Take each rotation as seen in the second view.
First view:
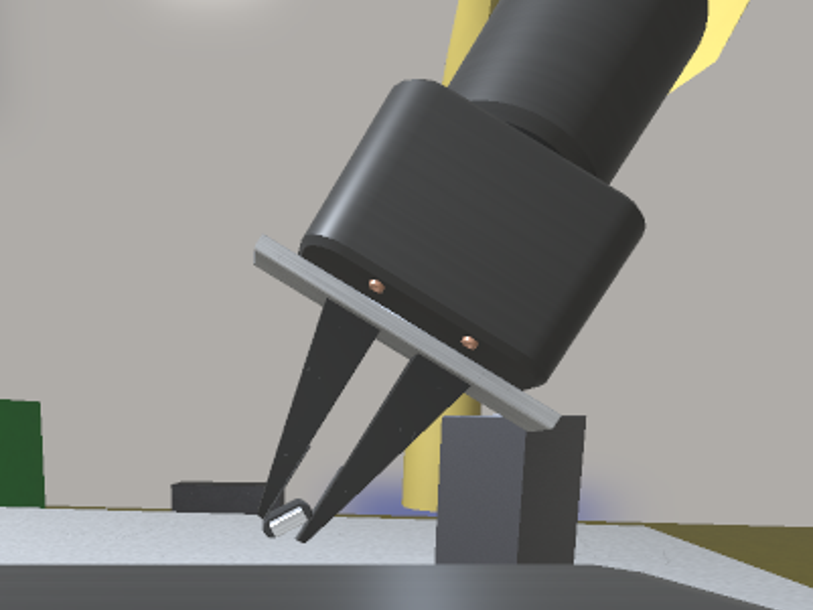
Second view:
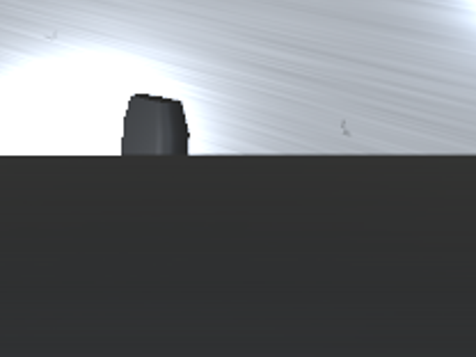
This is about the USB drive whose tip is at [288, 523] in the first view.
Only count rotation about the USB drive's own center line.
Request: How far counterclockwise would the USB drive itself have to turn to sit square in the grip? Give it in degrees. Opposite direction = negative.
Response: -30.2
